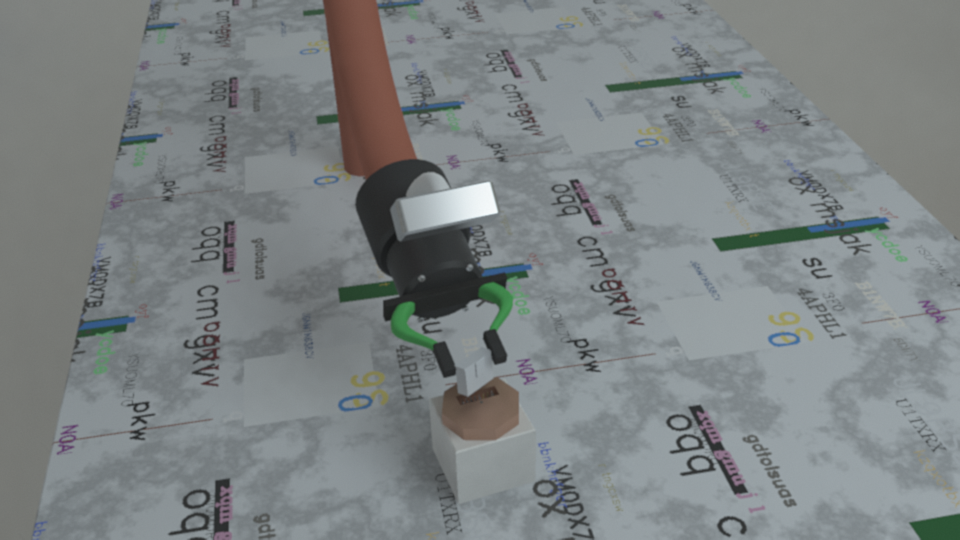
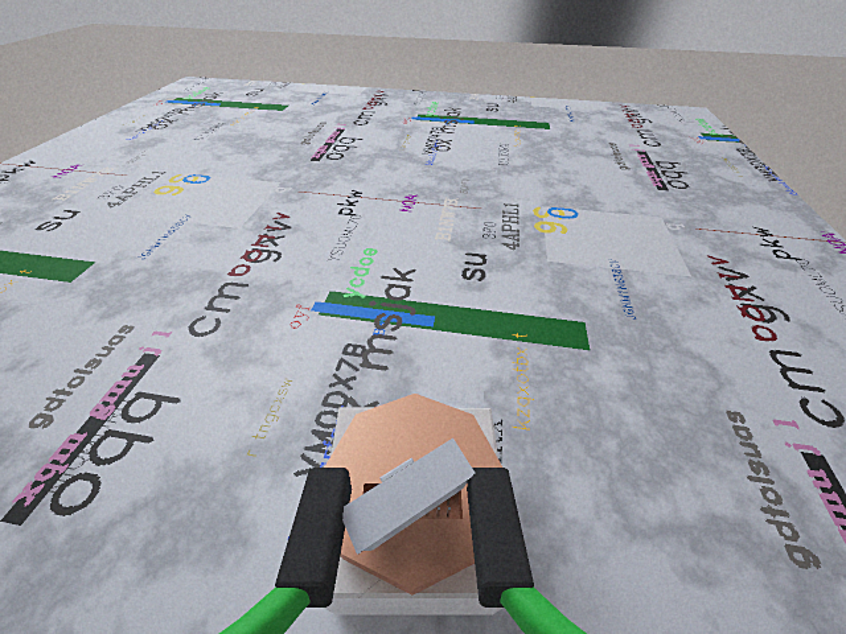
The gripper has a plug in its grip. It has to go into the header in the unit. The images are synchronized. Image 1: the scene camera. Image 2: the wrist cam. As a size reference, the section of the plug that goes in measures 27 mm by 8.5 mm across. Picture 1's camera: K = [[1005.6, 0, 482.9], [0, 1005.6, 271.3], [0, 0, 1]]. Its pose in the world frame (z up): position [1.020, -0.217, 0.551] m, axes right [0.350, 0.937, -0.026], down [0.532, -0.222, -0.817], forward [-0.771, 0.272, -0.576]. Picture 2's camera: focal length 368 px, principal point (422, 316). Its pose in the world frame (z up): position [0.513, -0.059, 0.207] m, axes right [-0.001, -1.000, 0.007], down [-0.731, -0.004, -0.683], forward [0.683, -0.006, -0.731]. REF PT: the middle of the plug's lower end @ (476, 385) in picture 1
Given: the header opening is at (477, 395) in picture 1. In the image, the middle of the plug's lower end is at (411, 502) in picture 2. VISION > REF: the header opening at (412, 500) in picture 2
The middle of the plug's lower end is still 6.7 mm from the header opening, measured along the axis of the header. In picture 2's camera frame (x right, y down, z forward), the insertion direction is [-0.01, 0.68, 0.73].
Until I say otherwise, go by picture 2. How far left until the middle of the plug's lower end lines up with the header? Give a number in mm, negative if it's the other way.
-0.2
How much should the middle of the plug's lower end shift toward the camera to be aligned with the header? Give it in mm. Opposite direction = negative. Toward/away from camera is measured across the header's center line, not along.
-2.4
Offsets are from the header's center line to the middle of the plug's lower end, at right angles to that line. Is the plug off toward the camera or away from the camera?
toward the camera
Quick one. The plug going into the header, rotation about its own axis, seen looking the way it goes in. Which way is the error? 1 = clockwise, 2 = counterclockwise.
2
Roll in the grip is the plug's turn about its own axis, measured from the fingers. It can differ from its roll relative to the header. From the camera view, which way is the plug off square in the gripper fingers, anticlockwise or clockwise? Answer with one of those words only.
anticlockwise
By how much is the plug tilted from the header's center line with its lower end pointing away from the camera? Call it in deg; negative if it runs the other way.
11
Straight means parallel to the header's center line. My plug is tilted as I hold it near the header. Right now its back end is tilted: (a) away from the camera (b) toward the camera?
b
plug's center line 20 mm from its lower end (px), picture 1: (473, 359)
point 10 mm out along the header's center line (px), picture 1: (477, 384)
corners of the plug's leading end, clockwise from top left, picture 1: (458, 393), (483, 374), (493, 378), (468, 396)
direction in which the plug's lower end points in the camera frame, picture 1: [0.08, 0.90, 0.42]
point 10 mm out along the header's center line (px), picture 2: (411, 488)
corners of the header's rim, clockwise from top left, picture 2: (363, 483), (460, 483), (463, 519), (360, 518)
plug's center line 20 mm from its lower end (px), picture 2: (408, 492)
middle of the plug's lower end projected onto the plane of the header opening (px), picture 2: (411, 510)
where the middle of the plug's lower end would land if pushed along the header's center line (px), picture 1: (476, 393)
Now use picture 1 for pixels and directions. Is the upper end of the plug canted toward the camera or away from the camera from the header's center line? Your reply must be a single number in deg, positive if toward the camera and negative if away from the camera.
-10
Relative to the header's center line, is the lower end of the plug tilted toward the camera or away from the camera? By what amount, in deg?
toward, 10°
